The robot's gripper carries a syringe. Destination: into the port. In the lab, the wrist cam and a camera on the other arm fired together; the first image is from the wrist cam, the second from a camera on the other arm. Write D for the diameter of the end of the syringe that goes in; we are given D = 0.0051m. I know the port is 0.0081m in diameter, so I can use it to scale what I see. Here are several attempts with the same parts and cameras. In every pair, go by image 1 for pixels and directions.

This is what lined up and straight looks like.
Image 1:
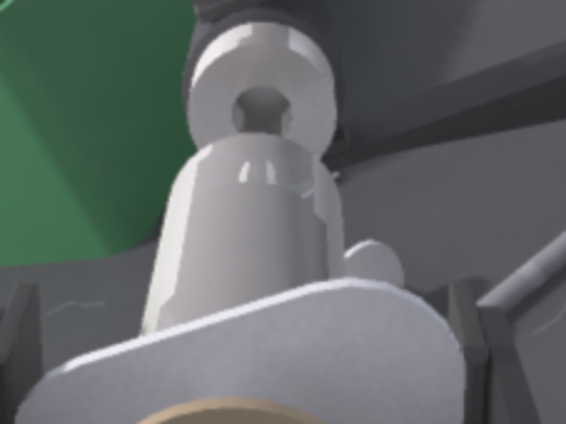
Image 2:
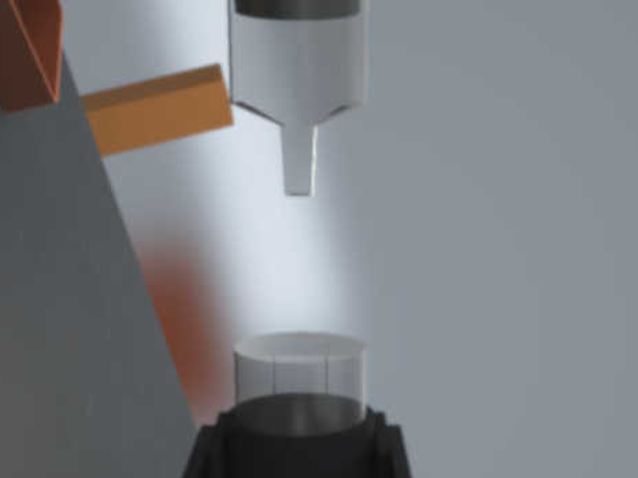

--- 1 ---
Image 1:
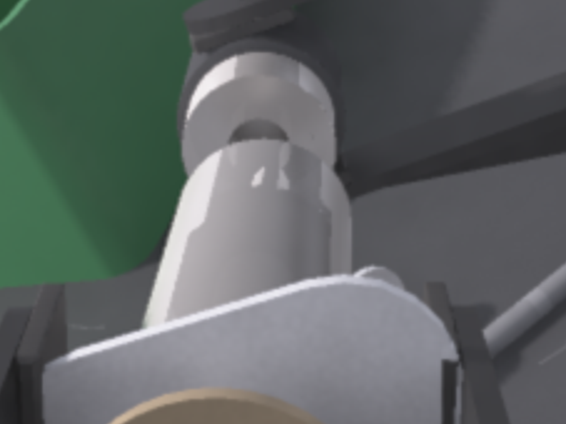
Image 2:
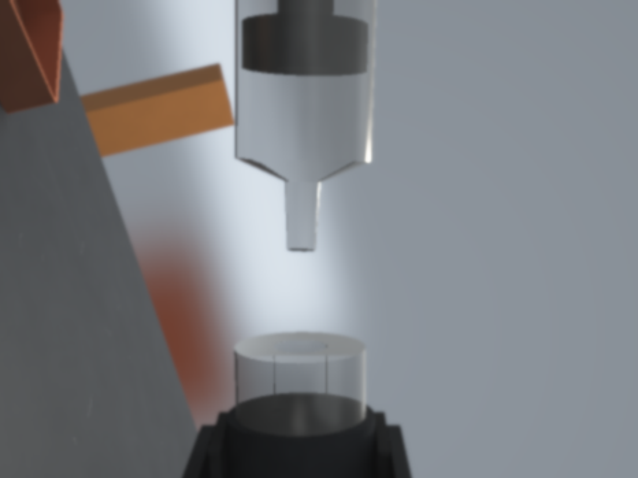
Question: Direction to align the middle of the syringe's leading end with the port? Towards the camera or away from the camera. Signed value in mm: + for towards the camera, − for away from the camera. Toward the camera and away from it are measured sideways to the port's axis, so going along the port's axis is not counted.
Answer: -1.1

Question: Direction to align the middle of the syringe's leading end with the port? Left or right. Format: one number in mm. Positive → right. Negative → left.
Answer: -1.7
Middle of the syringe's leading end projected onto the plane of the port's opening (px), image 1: (272, 141)
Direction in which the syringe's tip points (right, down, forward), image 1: [0.00, -0.28, 0.96]

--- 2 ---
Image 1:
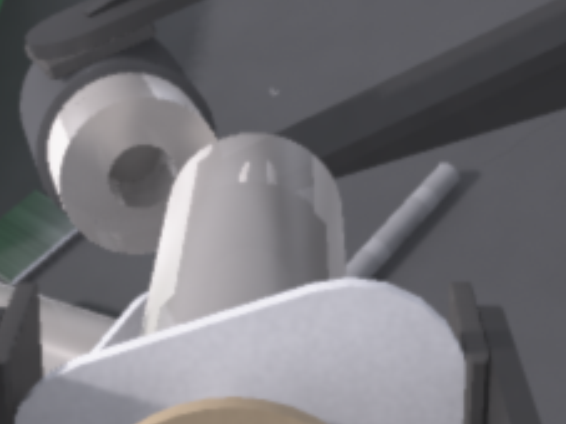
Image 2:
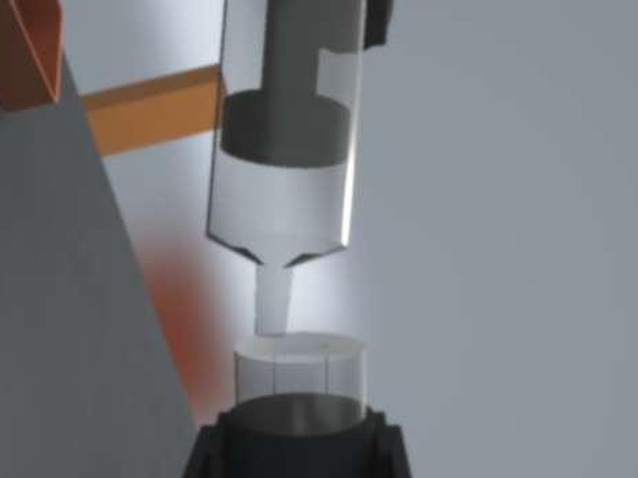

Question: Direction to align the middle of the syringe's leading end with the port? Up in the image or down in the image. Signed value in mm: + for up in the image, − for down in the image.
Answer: -0.4

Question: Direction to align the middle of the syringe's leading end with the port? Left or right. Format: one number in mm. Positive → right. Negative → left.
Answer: -13.0
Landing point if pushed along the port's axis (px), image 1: (249, 162)
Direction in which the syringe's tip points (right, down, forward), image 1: [-0.04, -0.31, 0.95]

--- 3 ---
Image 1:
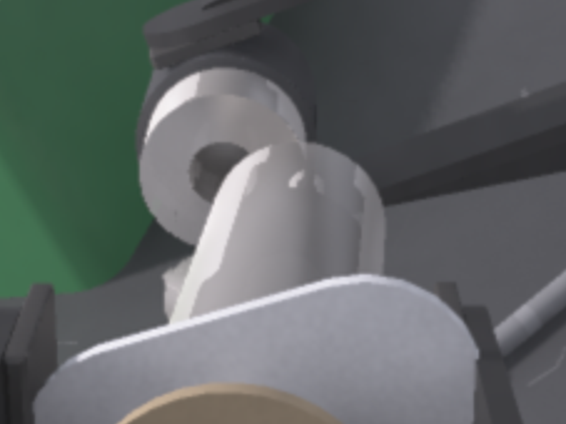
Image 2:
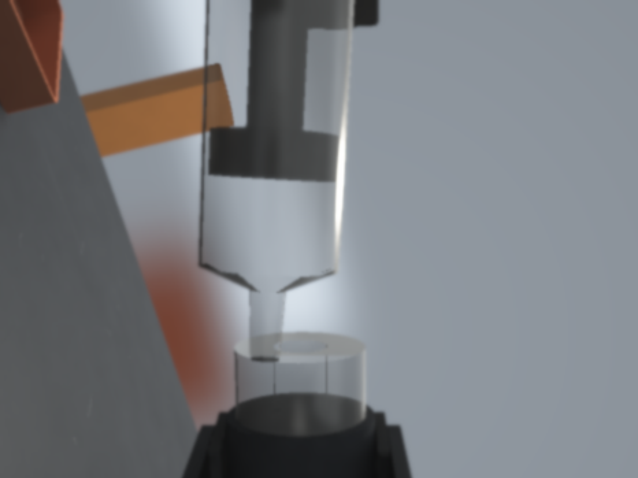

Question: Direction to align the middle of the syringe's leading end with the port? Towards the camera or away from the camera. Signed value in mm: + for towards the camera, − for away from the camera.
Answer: 1.0

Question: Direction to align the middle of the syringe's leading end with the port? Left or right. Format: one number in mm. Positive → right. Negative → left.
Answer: -9.9
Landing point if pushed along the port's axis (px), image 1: (306, 185)
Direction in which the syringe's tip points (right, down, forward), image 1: [0.04, -0.27, 0.96]
